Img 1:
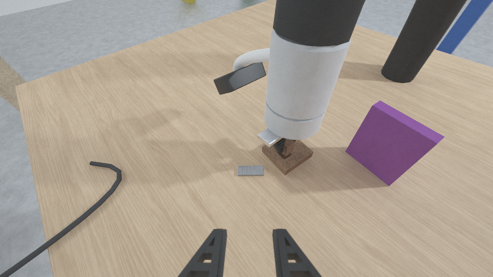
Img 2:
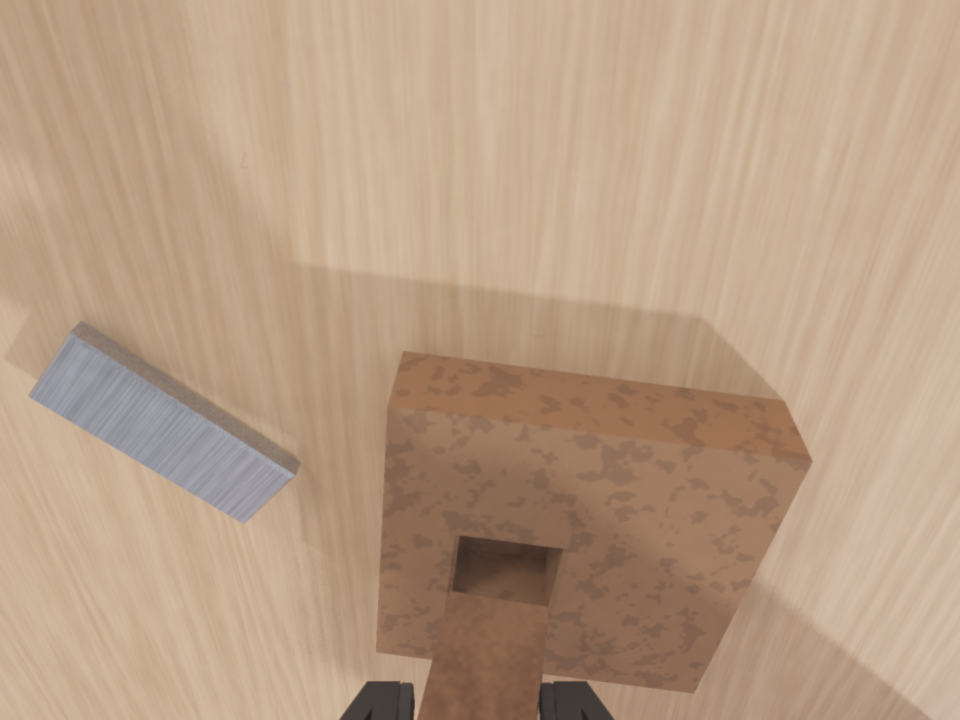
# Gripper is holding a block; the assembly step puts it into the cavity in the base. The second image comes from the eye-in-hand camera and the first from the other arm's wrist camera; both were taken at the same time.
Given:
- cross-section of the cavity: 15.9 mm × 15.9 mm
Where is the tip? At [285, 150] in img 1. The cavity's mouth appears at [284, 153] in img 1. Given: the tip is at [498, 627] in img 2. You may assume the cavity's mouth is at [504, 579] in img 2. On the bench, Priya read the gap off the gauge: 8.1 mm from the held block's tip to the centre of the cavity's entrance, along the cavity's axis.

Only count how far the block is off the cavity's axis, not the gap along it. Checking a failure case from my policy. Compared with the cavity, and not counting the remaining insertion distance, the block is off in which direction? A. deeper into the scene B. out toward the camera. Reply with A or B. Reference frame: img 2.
A

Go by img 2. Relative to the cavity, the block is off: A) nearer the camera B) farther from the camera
B

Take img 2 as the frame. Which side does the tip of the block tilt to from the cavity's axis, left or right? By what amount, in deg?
Right, 7°

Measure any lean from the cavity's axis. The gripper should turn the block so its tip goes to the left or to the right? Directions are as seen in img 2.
So the tip goes to the left.

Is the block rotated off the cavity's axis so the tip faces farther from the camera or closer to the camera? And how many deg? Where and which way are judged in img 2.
Closer, 3°

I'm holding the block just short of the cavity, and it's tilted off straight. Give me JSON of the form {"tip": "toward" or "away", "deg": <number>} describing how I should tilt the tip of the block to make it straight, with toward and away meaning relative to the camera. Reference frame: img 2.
{"tip": "away", "deg": 3}

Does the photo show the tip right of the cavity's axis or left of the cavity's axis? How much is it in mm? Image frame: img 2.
Left, 0.6 mm

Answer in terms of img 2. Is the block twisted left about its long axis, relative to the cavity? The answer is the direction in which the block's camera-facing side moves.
Yes

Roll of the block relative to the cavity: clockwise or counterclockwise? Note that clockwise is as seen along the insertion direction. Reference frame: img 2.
Counterclockwise
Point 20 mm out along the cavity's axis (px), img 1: [286, 145]
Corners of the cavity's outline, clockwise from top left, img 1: [277, 152], [285, 147], [292, 154], [284, 159]
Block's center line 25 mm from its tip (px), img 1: [286, 141]
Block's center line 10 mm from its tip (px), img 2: [486, 691]
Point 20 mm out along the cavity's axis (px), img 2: [498, 700]
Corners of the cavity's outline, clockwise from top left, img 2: [459, 538], [563, 552], [546, 617], [450, 604]
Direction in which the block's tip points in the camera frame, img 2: [0.19, -0.59, 0.78]
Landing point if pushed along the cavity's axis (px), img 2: [500, 583]
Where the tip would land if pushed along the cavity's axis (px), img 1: [285, 153]

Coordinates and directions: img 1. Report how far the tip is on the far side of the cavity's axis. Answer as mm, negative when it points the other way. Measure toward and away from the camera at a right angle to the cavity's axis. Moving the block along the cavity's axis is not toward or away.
-1.0
